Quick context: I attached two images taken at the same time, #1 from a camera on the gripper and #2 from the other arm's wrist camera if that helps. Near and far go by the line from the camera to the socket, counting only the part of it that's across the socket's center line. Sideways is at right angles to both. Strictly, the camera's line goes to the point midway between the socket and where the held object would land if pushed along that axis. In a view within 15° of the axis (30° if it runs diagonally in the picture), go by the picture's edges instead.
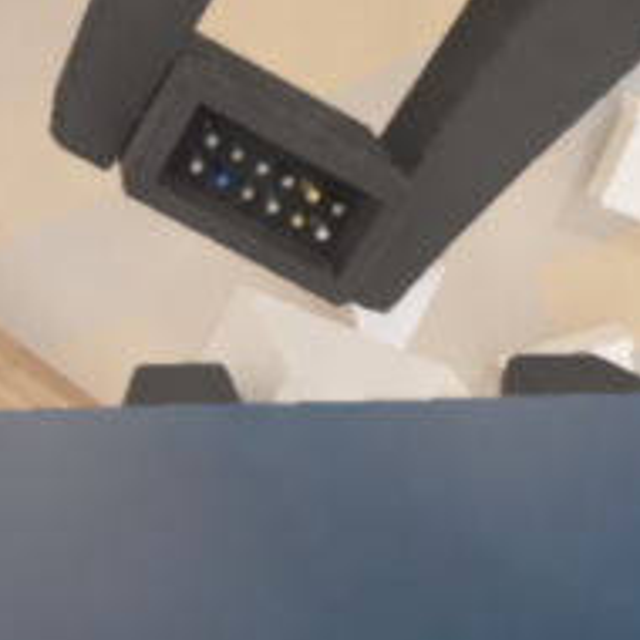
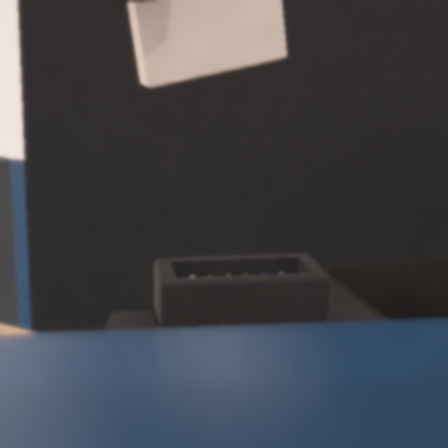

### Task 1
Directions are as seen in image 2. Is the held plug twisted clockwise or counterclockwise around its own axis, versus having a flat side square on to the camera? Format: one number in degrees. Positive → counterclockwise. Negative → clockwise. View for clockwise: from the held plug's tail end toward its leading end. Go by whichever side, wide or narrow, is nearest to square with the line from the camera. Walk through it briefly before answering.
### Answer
Across its leading end, its midline runs from [144, 86] to [278, 57]
Square to the camera, that would run from [144, 85] to [281, 58]
So it's rolled about 11° counterclockwise
Answer: 11

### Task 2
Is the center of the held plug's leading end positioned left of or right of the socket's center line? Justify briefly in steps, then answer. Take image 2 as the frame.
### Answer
Leading end at [211, 72], socket at [239, 266]
Gap along the axis ≈ 25.5 mm
Pushed straight in, it lands at [206, 258]
Its miss has a component of 33.1 px left
Scale that way ≈ 7.18 px/mm
Offset = 33.1 / 7.18 = 4.6 mm
Answer: Left

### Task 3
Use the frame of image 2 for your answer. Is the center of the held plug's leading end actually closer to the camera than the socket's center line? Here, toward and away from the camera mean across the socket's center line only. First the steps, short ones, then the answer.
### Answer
Image 2: leading end at [211, 72], socket at [239, 266]
Image 1: leading end at [322, 369], socket at [269, 193]
Let g be the gap along the axis, d the offset away from image 2's camera, and s the offset to the right in image 2
s ≈ -4.6 mm
In image 2 it looks 25.6 mm out along the axis: 0.96 g + 0.29 d + 0.01 s = 25.6
In image 1 it looks -1.6 mm across the axis (right is positive): -0.9 d - 0.44 s = -1.6
Solving: g = 25.5 mm, d = 4.0 mm
Answer: No

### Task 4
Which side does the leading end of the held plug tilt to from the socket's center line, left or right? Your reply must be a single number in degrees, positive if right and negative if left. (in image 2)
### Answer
9

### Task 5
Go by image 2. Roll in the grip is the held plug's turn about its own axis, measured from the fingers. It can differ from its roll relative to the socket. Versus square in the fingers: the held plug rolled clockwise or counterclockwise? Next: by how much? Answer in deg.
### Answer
Clockwise, 27°
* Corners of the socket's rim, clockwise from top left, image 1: [199, 101], [386, 203], [336, 280], [152, 182]
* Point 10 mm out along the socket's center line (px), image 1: [284, 227]
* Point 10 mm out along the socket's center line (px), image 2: [242, 195]
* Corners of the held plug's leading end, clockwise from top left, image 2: [140, 85], [270, 56], [287, 58], [148, 88]
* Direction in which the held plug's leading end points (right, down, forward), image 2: [0.20, 0.91, 0.37]
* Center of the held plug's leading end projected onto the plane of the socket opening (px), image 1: [278, 262]

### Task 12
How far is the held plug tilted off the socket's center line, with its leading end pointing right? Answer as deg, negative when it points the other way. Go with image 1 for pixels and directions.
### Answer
-5
